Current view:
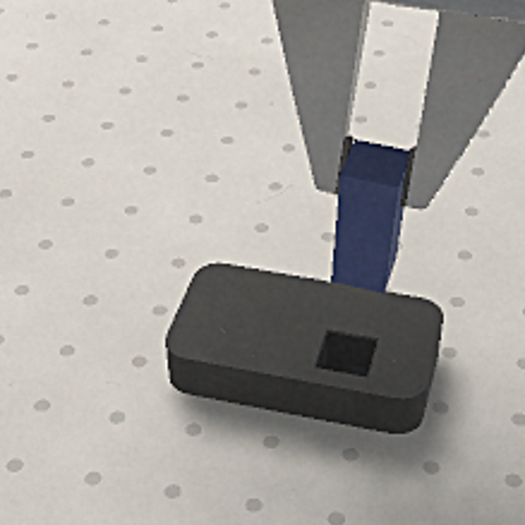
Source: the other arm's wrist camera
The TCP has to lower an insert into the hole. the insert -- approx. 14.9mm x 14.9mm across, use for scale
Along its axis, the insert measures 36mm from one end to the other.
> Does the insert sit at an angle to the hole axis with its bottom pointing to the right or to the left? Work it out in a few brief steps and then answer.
Bottom at [364, 269]
30 mm back along its center line: [374, 183]
If it were straight, that would be at [370, 180]
The difference has a component of 4.0 px to the right
At about 3.96 px/mm, that's 4.0 / 3.96 = 1.0 mm
Its tail end leans asin(1.0 / 30) = 2° that way, so its bottom points to the left
=> left

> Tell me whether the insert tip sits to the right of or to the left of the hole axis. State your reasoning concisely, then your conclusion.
Bottom at [364, 269], hole at [347, 352]
Gap along the axis ≈ 31.2 mm
Pushed straight in, it lands at [358, 349]
Its miss has a component of 11.0 px to the right
Scale that way ≈ 3.43 px/mm
Offset = 11.0 / 3.43 = 3.2 mm
=> right

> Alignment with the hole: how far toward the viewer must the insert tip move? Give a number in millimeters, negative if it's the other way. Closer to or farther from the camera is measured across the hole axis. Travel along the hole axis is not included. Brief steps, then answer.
Bottom at [364, 269], hole at [347, 352]
Gap along the axis ≈ 31.2 mm
Pushed straight in, it lands at [358, 349]
Its miss has a component of 4.1 px away from the viewer
Scale that way ≈ 2.45 px/mm
Offset = 4.1 / 2.45 = 1.7 mm
=> +1.7
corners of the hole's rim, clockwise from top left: [327, 330], [377, 339], [367, 375], [316, 366]
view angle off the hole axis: 44°
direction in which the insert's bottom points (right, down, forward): [-0.03, 0.63, 0.78]
